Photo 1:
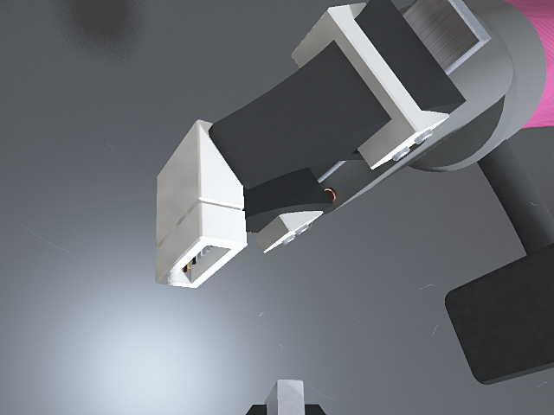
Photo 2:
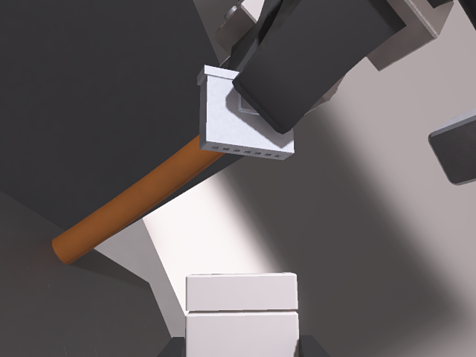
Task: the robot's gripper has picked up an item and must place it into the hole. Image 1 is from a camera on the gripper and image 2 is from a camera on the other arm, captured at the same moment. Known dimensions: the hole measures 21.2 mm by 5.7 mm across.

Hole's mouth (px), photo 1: (198, 266)
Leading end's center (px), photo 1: (281, 391)
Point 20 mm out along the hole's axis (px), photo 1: (200, 358)
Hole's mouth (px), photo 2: (241, 273)
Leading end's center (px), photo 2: (247, 152)
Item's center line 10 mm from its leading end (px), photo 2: (246, 109)
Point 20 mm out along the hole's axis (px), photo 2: (239, 193)
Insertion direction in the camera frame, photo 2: [0.02, 0.98, -0.18]
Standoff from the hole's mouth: 27 mm
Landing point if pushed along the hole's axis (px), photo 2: (249, 276)
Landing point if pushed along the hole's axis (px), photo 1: (270, 272)

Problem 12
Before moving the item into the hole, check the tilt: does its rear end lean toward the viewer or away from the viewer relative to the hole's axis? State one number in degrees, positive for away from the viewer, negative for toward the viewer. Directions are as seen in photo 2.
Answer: 5.2

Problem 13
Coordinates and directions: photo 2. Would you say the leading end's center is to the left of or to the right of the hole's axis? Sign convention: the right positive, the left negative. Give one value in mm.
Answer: 2

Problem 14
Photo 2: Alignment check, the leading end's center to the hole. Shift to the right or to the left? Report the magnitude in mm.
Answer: 2 mm left

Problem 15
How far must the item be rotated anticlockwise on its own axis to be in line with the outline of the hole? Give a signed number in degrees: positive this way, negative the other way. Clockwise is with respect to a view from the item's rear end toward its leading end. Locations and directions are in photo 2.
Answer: -22.6

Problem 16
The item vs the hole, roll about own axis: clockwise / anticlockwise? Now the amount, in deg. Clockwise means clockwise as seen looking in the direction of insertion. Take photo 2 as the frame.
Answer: 22.6 degrees anticlockwise

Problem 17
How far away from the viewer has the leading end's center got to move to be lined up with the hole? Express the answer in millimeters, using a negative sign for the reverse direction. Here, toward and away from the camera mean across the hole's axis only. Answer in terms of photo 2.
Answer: 17

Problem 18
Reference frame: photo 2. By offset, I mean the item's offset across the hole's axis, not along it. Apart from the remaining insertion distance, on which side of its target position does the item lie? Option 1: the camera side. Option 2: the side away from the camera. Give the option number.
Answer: 1

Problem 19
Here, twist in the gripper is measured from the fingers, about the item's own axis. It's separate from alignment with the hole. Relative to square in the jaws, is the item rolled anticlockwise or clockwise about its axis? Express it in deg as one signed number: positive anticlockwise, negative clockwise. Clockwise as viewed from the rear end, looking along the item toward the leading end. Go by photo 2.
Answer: -9.3
